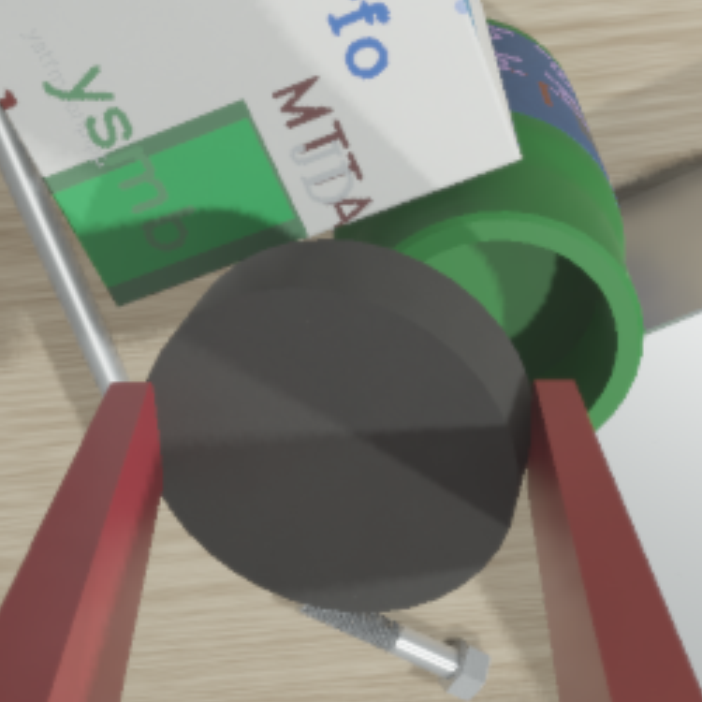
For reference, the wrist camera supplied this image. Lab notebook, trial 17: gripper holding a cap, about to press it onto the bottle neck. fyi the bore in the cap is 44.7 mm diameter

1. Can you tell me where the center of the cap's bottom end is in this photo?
(352, 404)
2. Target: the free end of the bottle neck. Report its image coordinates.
(493, 352)
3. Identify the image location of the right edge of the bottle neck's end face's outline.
(638, 342)
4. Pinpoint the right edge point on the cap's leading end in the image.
(534, 417)
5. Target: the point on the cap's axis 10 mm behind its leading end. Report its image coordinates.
(331, 447)
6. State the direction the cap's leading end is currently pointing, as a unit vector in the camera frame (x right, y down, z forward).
[0.24, -0.52, 0.82]
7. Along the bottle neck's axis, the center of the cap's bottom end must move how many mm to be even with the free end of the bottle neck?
14.0 mm
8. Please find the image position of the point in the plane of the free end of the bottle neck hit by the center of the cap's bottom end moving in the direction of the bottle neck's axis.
(353, 350)
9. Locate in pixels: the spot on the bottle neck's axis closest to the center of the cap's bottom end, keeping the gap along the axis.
(501, 406)
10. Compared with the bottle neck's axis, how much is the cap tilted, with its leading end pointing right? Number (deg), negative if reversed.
14.3
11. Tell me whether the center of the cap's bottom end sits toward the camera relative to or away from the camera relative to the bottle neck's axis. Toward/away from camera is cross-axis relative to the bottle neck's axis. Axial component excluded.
toward
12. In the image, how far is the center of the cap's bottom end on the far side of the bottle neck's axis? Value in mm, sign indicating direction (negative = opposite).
-1.9
